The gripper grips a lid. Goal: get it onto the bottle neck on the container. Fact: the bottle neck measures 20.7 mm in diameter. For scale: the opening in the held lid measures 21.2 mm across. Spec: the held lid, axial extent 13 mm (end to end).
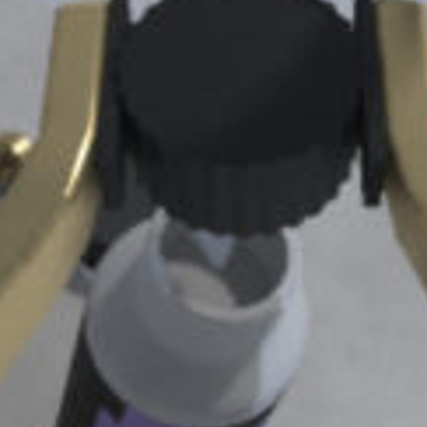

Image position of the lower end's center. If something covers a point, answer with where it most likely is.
(243, 138)

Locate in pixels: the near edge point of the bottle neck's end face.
(200, 313)

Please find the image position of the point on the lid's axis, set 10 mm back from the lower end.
(241, 81)

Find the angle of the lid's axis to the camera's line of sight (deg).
35

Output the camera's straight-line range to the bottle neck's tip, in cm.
15.7 cm

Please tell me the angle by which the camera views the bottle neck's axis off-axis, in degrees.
31

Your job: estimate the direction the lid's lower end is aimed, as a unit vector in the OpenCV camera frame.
[-0.01, 0.65, 0.76]

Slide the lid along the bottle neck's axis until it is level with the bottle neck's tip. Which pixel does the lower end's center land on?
(193, 270)

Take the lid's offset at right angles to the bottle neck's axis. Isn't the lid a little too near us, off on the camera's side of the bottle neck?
Yes

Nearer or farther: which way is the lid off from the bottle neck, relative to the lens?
Nearer
